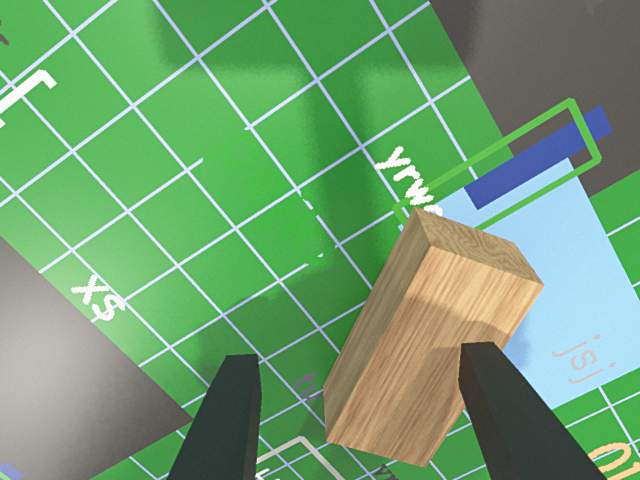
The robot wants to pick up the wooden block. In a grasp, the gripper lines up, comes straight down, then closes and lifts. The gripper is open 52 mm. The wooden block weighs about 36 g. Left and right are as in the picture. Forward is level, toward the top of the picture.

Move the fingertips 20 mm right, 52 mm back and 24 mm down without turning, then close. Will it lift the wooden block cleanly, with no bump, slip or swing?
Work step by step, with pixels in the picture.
Open fingertips: [330, 447] and [484, 439]
Their height above the table: 12 mm
Way in: clear.
The fingers overlap it by 13 mm from their tips.
They meet a corner or a slope.
That's too steep for friction to hold.
Answer: No.

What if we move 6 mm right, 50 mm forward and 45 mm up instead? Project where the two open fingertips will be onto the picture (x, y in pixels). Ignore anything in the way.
[268, 305] and [606, 288]
